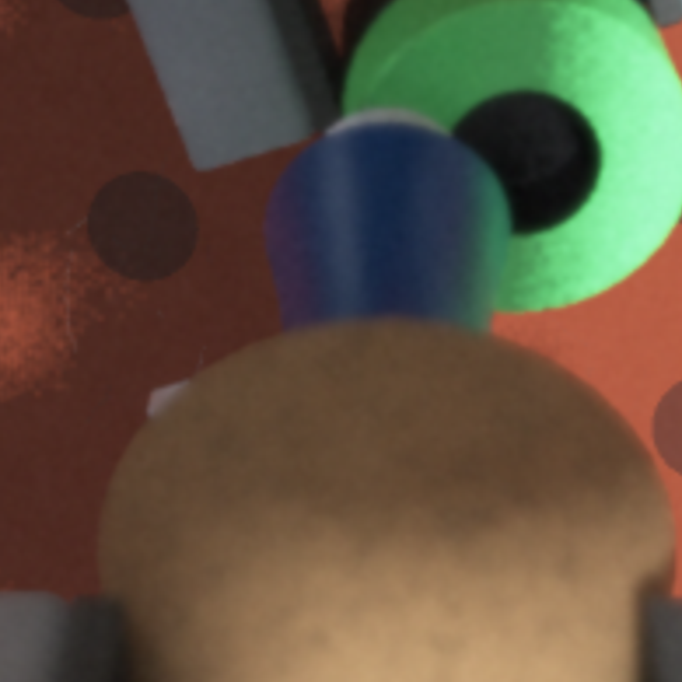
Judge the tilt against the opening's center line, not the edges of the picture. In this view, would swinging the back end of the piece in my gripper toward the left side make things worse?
Yes
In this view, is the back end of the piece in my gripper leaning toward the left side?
Yes
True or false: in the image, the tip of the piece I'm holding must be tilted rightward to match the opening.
False
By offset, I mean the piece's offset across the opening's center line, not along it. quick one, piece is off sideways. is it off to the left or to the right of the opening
to the left
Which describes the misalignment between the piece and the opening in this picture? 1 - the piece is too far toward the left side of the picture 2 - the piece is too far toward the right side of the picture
1
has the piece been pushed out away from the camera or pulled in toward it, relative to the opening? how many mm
pulled in toward the camera, 2 mm
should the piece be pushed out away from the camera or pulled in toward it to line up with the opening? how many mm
pushed out away from the camera, 2 mm
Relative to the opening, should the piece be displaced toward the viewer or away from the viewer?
Away from the viewer
